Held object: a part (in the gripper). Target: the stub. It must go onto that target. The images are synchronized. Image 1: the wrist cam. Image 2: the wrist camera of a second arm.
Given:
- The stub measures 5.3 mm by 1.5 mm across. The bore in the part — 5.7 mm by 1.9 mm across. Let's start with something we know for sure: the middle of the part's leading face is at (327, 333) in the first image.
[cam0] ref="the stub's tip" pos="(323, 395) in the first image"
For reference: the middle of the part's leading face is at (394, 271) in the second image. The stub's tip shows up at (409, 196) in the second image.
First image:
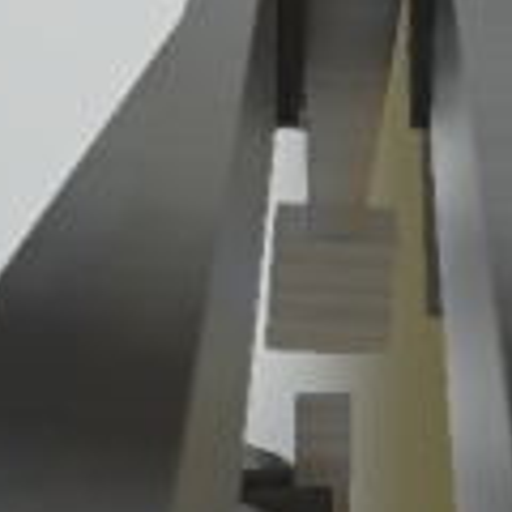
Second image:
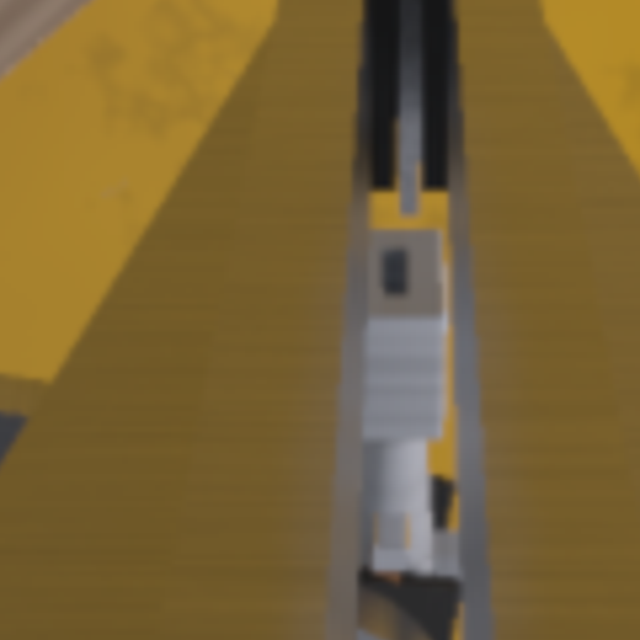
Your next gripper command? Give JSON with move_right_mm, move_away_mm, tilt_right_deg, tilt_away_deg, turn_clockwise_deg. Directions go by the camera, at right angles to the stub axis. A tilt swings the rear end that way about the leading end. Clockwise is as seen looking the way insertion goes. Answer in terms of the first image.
{"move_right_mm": -0.3, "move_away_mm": 1.1, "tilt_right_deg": -3, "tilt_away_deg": 1, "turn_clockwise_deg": 0}

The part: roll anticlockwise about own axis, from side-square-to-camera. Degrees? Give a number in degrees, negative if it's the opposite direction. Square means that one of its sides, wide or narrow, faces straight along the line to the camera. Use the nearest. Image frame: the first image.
+1
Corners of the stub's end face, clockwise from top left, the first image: (295, 391), (352, 391), (352, 400), (295, 400)
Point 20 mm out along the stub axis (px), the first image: (327, 187)
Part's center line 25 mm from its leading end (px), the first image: (347, 71)
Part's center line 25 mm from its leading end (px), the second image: (389, 537)
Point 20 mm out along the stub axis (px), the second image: (408, 426)
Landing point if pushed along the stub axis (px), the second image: (394, 194)
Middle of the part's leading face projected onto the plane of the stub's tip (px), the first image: (326, 402)
